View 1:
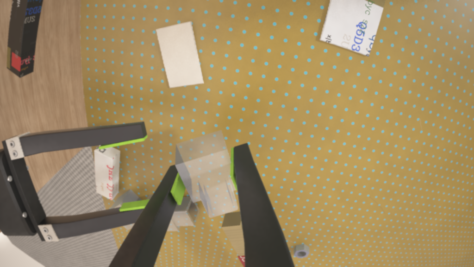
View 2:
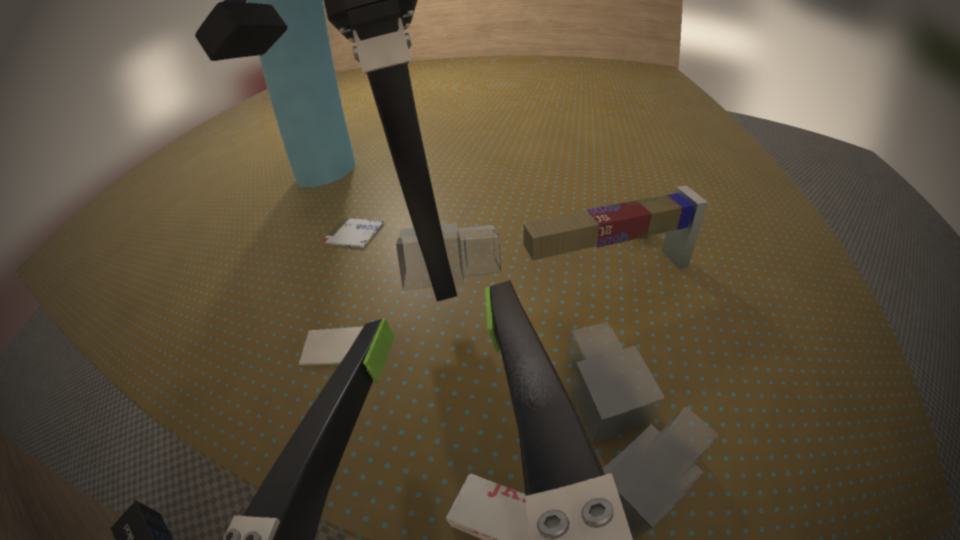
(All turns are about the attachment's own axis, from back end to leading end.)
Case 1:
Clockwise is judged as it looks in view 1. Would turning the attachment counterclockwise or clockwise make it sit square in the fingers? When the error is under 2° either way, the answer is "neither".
clockwise
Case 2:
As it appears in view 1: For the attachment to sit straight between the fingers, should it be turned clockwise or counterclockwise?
clockwise
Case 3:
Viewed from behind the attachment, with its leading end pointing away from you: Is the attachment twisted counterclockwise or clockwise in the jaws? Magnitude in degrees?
counterclockwise, 8°
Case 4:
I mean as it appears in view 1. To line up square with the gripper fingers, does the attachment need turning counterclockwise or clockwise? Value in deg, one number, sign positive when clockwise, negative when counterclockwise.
8
